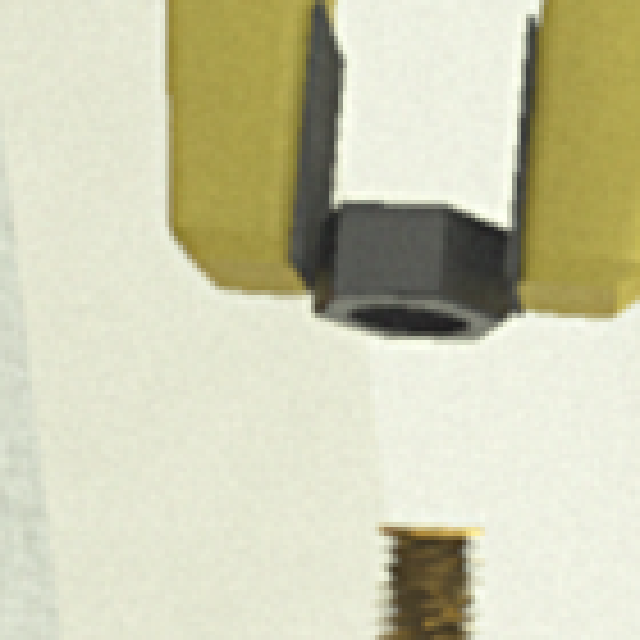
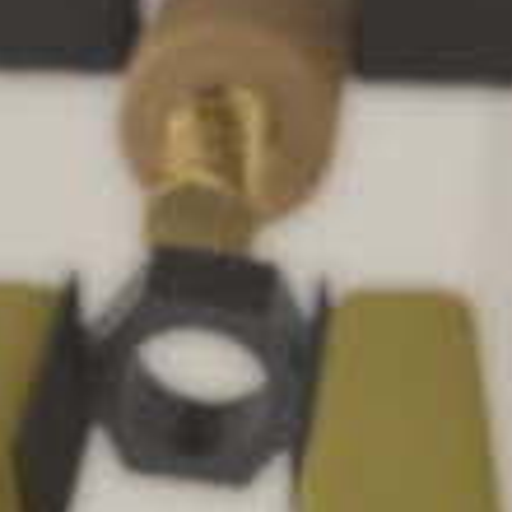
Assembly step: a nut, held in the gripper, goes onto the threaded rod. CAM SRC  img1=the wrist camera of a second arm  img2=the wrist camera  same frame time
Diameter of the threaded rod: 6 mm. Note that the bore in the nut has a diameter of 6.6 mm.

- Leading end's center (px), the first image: (409, 320)
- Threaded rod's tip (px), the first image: (430, 525)
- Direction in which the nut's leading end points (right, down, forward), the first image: [-0.07, 0.99, -0.12]
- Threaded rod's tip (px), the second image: (196, 233)
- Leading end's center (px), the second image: (208, 337)
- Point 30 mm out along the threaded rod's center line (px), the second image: (121, 489)
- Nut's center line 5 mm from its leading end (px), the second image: (195, 395)
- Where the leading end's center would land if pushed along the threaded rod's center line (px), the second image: (230, 254)
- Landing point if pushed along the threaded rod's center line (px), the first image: (402, 524)

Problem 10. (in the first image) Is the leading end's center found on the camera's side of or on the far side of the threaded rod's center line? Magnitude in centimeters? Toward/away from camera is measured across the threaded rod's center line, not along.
0.1 cm to the far side

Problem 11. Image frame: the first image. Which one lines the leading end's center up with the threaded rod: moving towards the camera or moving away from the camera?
Towards

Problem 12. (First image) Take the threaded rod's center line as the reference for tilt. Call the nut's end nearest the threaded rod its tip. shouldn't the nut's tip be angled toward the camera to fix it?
no

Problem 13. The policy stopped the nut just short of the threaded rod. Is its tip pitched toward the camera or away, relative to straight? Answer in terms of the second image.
Its tip is pitched toward the camera.

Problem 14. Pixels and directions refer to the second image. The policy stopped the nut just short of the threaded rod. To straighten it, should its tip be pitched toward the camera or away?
Its tip should be pitched away from the camera.
